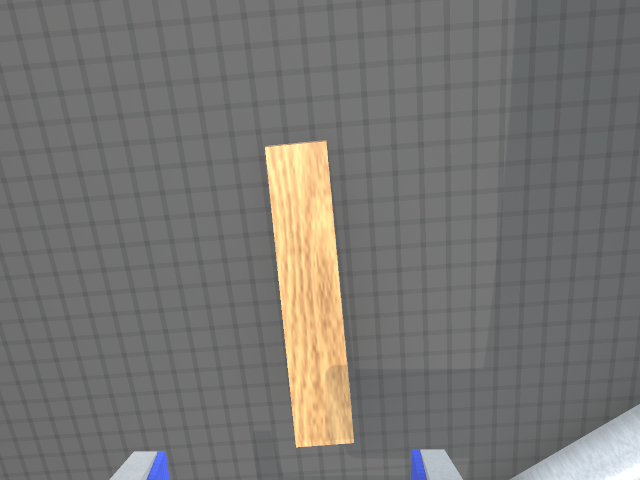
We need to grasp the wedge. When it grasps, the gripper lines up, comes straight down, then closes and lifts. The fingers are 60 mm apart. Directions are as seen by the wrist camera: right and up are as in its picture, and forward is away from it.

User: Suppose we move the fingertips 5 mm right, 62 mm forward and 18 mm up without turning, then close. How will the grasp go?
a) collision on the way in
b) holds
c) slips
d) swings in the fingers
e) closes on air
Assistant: e

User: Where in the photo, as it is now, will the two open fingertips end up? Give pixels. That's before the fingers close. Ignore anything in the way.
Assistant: (231, 348) and (396, 346)

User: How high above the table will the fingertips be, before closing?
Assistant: 25 mm
